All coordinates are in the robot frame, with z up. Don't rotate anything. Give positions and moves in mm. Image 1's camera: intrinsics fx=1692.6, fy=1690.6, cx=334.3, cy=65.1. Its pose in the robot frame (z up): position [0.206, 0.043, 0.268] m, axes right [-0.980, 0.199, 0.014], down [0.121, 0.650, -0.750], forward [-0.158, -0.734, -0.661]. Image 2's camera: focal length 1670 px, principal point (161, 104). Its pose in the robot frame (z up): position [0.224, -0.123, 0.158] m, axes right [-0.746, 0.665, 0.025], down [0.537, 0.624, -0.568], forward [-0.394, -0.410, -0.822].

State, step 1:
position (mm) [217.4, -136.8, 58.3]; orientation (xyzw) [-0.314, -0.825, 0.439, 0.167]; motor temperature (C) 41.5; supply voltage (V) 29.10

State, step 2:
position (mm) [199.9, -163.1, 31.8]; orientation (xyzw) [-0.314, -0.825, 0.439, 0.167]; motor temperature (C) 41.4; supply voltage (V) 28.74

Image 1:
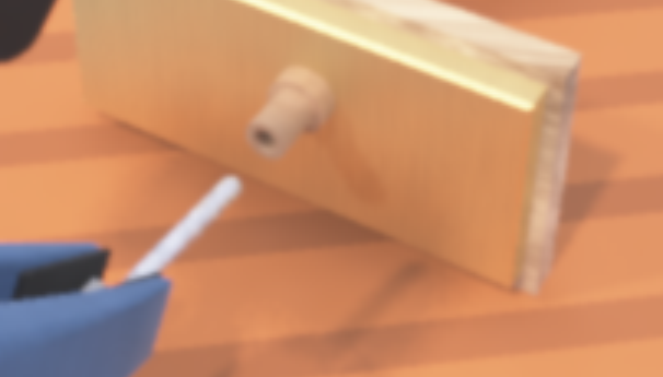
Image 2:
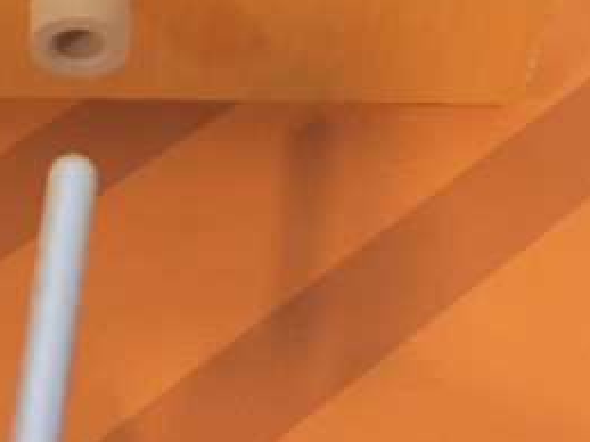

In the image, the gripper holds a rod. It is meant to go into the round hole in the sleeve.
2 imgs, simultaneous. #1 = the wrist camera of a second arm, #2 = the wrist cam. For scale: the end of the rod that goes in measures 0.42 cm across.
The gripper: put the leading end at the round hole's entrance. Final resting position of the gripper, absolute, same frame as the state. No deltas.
[193.3, -170.5, 34.3]
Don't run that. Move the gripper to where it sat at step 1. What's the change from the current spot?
[17.5, 26.3, 26.5]
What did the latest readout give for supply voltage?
28.74 V
